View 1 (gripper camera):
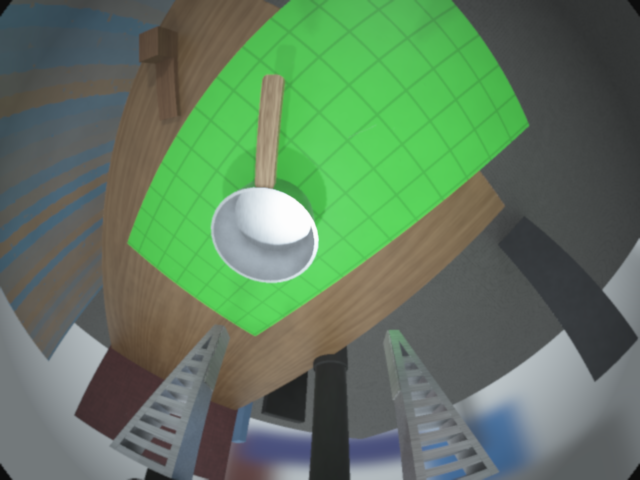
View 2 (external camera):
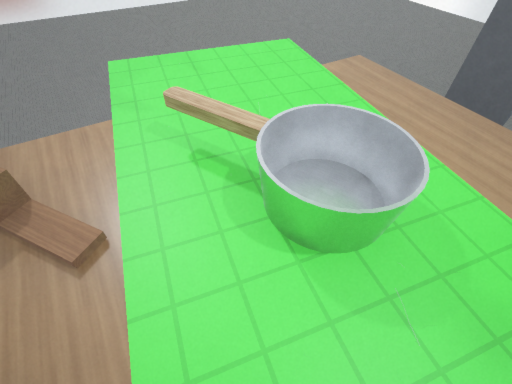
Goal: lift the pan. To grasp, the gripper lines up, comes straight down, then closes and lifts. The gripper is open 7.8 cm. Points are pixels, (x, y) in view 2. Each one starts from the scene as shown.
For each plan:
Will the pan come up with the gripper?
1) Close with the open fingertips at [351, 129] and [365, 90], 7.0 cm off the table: No
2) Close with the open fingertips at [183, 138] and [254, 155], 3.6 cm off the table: No
